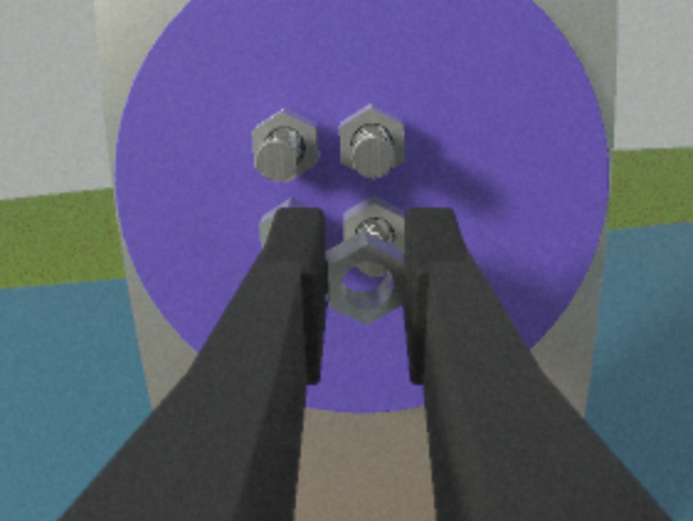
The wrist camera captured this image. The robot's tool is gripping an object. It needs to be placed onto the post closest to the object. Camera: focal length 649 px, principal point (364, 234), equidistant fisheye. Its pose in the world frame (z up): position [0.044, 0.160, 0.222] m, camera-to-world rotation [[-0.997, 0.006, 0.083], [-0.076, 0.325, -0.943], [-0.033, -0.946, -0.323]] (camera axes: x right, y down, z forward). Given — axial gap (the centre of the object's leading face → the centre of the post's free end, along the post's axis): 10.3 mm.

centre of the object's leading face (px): (363, 269)
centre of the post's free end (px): (375, 259)
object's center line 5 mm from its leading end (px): (366, 281)
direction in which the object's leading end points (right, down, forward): [-0.11, -0.35, 0.93]
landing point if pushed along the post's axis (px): (363, 249)
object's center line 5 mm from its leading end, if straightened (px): (362, 280)
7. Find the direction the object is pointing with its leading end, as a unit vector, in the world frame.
[0.19, -0.98, 0.03]
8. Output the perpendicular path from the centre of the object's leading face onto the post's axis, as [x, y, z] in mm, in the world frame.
[-2.3, -0.2, -2.1]
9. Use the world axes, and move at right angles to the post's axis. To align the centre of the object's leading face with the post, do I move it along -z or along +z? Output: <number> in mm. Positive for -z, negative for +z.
2.1
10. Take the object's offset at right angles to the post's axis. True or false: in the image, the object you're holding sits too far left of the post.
True
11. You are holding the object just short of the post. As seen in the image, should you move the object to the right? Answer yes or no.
Yes
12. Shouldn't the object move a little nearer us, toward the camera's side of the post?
No
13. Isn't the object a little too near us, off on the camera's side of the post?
Yes
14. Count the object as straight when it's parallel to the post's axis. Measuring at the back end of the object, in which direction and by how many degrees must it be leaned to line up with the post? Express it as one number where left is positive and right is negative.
+6°
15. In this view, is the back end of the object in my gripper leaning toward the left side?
No
